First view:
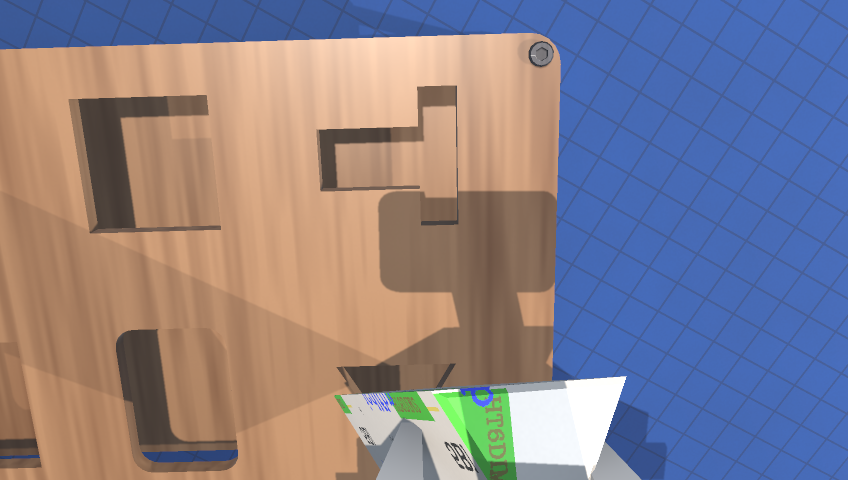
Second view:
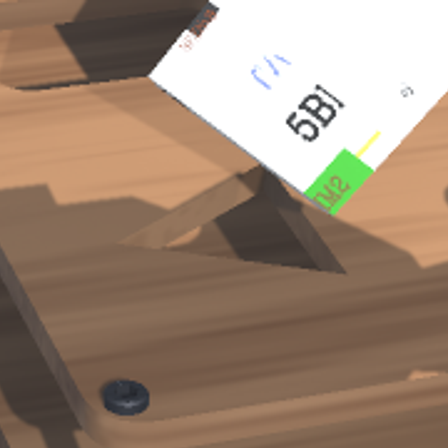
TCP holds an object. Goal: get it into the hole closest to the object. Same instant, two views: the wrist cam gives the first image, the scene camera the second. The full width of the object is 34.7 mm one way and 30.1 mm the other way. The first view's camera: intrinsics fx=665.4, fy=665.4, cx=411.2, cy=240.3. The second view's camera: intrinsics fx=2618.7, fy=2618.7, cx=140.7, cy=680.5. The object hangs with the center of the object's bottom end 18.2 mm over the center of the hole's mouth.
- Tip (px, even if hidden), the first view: [395, 427]
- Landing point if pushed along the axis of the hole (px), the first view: [397, 395]
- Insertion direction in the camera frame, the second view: [-0.03, 0.76, 0.65]
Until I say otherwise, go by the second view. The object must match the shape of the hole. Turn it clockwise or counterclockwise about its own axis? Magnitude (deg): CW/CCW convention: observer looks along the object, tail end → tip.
2° counterclockwise
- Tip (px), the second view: [251, 120]
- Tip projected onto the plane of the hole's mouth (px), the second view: [244, 224]
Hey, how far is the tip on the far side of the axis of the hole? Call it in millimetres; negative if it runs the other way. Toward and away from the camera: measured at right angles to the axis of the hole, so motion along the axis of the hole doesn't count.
0.1
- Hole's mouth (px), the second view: [243, 225]
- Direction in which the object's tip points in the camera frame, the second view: [-0.55, 0.54, 0.64]
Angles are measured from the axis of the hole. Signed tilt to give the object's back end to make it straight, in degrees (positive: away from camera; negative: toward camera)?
+7°
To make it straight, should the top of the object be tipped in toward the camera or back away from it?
It should be tipped 7 degrees back away from the camera.
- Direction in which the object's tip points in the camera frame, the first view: [-0.28, 0.22, 0.93]
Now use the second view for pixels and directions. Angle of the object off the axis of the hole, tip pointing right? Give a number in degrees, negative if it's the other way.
-32
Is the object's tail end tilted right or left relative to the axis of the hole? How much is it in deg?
32° right
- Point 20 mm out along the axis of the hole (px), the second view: [250, 109]
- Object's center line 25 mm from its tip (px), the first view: [422, 431]
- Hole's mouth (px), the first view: [397, 396]
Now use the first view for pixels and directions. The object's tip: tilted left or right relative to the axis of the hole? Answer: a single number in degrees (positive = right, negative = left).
-15
